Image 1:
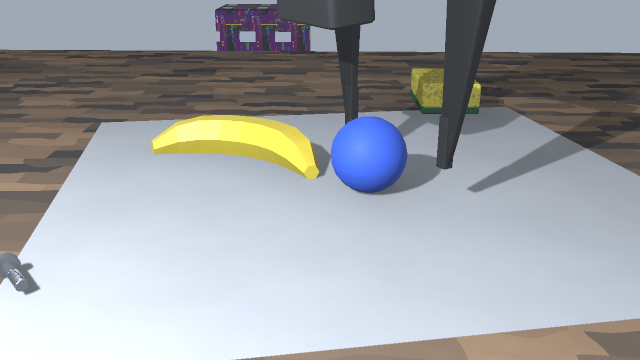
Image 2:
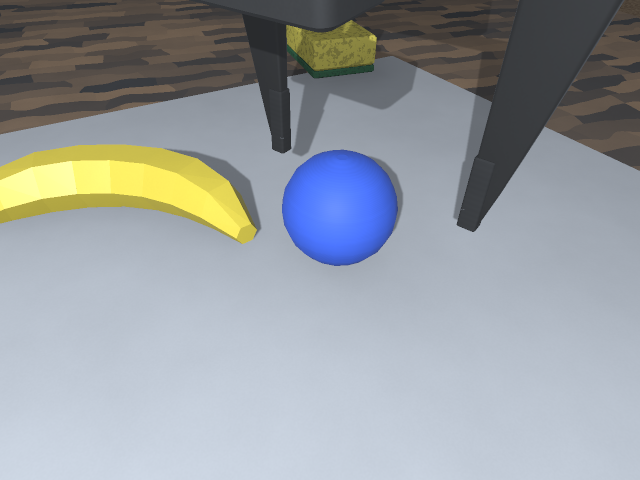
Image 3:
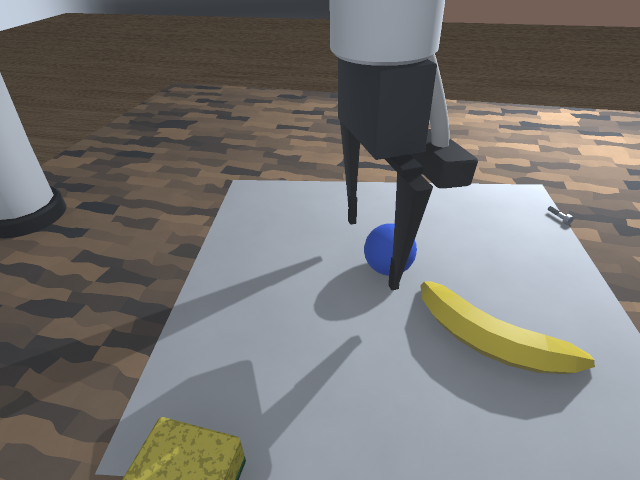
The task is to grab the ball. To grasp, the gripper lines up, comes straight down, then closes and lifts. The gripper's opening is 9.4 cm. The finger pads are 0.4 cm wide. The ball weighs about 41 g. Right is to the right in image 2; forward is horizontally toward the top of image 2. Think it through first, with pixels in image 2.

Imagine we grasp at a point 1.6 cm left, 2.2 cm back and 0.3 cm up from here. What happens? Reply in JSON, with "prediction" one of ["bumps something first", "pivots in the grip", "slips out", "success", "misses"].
Open fingertips: (251, 169) and (432, 251)
Their height above the table: 3.0 cm
Way in: clear.
The fingers overlap it by 1.9 cm from their tips.
Width at the pads: 4.7 cm
Once gripped, the pads press on it about 15° from head-on.
Weight: about 41 g
Center of mass: (339, 208), 0.7 cm horizontally from the middle of where it's gripped
The pads can hold that.
Answer: {"prediction": "success"}
